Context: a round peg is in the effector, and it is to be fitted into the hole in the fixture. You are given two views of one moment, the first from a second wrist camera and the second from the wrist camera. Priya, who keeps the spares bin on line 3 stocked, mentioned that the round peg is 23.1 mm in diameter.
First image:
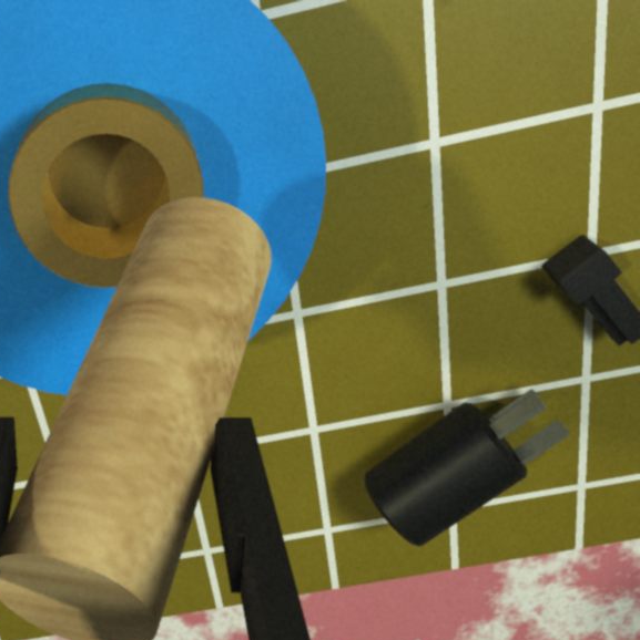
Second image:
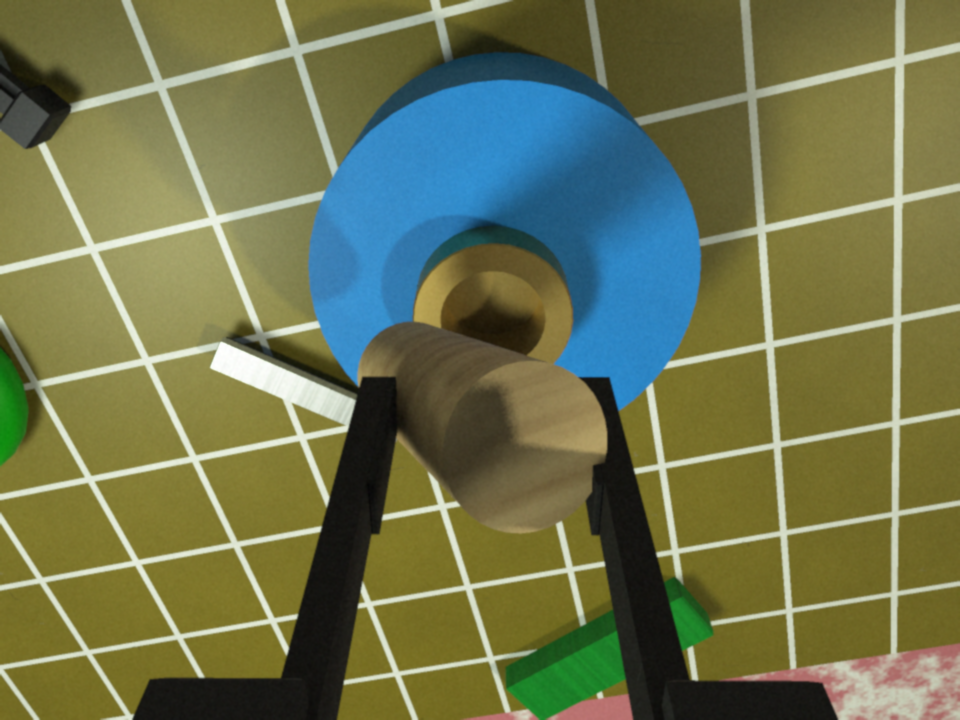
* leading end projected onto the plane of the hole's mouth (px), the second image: [420, 318]
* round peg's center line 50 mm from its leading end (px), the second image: [481, 418]
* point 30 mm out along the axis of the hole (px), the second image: [494, 380]
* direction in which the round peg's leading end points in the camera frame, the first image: [0.31, -0.74, 0.60]
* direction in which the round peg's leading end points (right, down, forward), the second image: [-0.30, -0.12, 0.95]
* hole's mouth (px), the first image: [105, 198]
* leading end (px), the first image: [205, 251]
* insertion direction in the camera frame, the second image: [0.01, -0.47, 0.88]

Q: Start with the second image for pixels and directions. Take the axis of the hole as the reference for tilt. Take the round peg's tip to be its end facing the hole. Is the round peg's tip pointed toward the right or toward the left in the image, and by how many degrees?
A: Toward the left, 16°

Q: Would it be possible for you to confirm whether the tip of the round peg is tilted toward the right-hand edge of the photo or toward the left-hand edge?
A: It is tilted toward the left-hand edge.
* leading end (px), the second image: [411, 375]
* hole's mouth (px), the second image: [492, 320]
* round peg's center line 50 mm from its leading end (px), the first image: [118, 478]
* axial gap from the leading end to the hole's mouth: 28.6 mm
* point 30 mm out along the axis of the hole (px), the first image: [104, 251]

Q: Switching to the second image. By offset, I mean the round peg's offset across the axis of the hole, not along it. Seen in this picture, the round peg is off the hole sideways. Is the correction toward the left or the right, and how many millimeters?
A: Toward the right, 17.7 mm

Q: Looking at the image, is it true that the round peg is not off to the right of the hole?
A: Yes

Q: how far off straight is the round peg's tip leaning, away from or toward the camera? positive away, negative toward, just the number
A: +22°

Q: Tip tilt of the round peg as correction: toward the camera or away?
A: As correction, the tip should be tilted 22° toward the camera.
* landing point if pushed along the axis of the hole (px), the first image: [193, 200]
